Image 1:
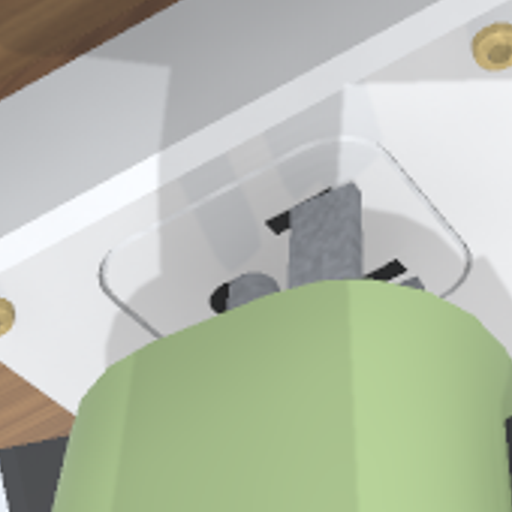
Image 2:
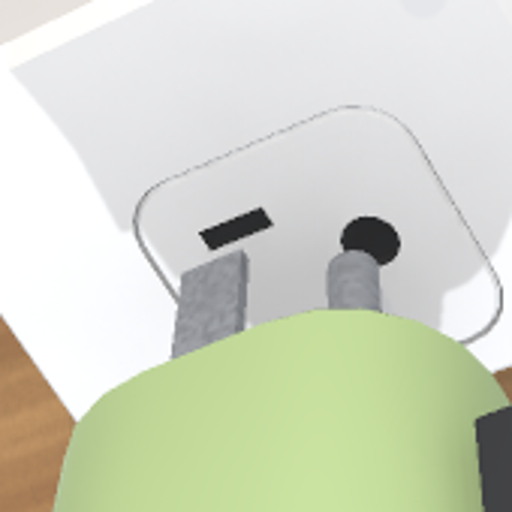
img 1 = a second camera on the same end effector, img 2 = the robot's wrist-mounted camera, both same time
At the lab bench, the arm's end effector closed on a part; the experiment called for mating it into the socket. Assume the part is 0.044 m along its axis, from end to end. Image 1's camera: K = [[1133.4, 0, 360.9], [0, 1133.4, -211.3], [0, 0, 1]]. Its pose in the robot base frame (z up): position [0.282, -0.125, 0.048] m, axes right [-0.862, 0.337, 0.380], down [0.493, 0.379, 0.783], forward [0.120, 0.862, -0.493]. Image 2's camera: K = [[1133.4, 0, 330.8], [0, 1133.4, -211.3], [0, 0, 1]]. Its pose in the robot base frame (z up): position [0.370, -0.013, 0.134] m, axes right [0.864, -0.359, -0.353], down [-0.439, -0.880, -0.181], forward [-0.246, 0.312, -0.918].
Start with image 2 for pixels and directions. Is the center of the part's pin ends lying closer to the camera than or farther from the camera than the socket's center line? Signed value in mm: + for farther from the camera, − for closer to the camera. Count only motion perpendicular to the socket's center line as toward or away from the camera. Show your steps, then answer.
Image 2: tip at (297, 288), socket at (315, 263)
Image 1: tip at (310, 264), socket at (291, 271)
Let g be the gap along the axis, d the offset away from image 2's camera, and s the offset to the right in image 2
s ≈ -1.2 mm
In image 2 it looks 2.5 mm out along the axis: 0.64 g + 0.77 d + 0.01 s = 2.5
In image 1 it looks -0.3 mm out along the axis: 0.8 g - 0.59 d - 0.14 s = -0.3
Solving: g = 1.1 mm, d = 2.3 mm
=> 2.3
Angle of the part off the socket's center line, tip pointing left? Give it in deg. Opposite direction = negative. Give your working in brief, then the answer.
Tip at (297, 288)
20 mm back along its center line: (294, 493)
If it were straight, that would be at (256, 470)
The difference has a component of 42.4 px right
At about 12.99 px/mm, that's 42.4 / 12.99 = 3.3 mm
Its rear end leans asin(3.3 / 20) = 9° that way, so its tip points left
=> 9
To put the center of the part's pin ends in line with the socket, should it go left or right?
Right
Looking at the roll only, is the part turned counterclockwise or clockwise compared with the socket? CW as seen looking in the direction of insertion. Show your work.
Across its tip, its midline runs from (221, 319) to (375, 256)
Matched to the socket, that would run from (222, 321) to (373, 254)
So it's rolled about 2° clockwise
=> Clockwise
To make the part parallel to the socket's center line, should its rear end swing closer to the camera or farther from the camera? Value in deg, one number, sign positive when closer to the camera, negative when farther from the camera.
5
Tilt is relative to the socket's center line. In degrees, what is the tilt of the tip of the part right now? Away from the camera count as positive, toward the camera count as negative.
-5°
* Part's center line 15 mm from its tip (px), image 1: (305, 409)
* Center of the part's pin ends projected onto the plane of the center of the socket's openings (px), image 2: (298, 280)
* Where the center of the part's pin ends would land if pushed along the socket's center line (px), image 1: (308, 254)
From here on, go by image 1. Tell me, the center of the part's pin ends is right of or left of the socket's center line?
Right
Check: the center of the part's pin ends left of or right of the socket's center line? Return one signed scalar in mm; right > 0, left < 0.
1.8
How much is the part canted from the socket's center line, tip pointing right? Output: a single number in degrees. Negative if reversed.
8
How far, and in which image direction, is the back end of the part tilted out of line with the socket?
8° to the left
